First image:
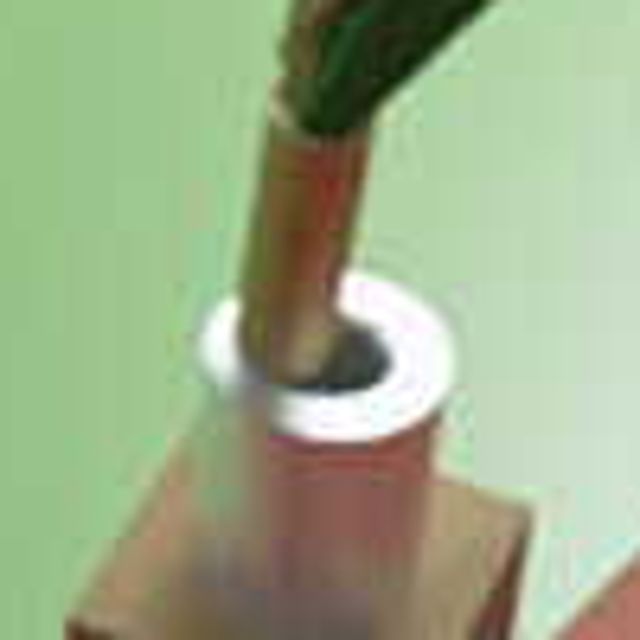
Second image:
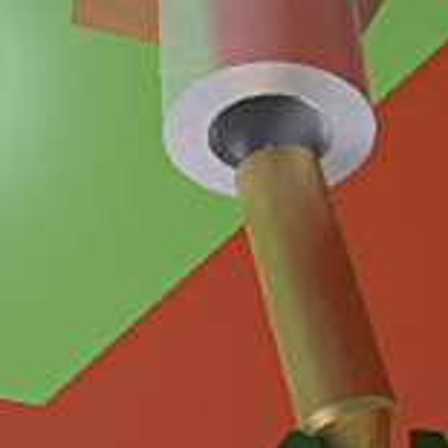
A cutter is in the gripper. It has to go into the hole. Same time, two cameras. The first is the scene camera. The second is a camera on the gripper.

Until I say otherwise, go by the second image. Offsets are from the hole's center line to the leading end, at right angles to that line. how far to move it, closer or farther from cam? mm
closer, 5.4 mm
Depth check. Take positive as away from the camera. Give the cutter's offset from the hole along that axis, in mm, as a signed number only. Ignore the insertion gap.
+5.4
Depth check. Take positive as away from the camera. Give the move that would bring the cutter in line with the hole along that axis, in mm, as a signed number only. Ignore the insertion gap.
-5.4
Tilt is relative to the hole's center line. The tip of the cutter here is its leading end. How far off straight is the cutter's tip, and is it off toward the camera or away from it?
2°, away from the camera
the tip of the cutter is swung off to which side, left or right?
left
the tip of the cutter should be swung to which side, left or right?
right
